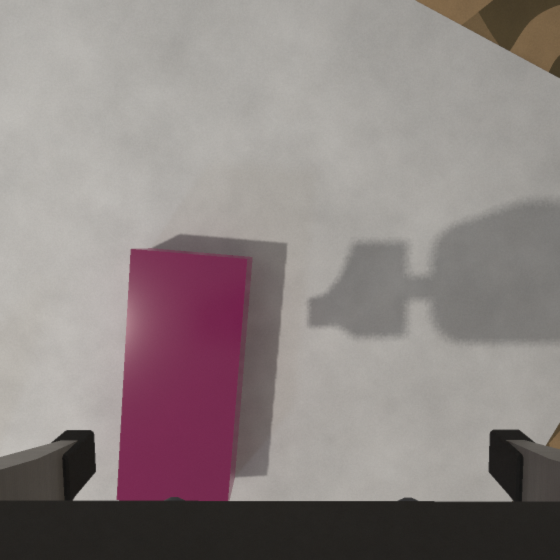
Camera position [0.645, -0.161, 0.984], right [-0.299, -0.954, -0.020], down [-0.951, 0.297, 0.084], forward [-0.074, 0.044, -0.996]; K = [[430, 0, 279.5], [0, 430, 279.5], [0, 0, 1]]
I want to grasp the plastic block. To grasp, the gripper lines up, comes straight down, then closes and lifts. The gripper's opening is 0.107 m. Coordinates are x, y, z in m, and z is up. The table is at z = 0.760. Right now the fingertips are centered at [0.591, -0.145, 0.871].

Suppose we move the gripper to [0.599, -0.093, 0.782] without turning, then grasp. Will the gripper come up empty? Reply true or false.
false

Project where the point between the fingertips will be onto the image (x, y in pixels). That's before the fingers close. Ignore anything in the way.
[183, 378]
